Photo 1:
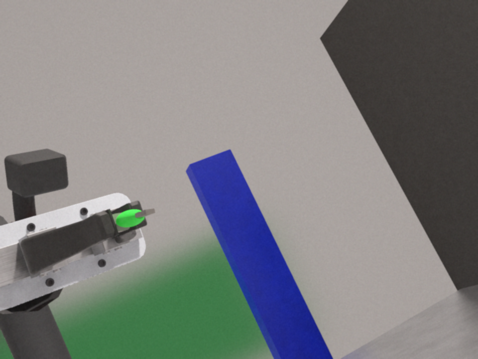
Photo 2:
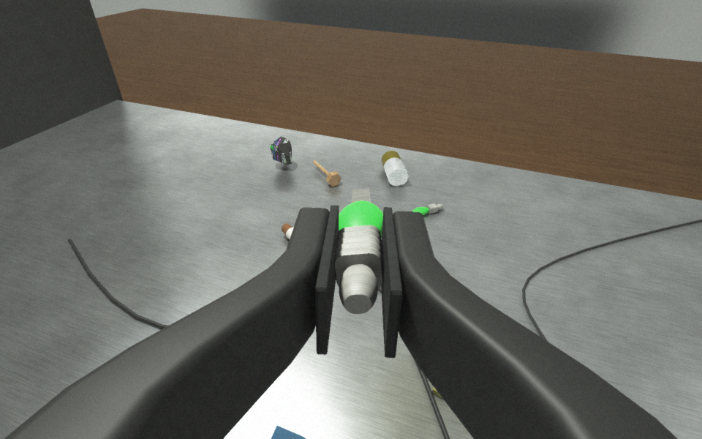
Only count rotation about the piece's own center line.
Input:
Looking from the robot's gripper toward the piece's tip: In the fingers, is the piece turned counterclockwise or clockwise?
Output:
counterclockwise
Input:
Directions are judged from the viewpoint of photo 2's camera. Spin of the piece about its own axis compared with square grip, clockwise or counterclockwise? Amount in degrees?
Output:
8.3° counterclockwise
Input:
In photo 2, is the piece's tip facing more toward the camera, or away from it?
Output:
away
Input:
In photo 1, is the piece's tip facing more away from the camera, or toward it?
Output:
toward
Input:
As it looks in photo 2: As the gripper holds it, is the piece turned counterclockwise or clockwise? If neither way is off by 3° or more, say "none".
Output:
counterclockwise
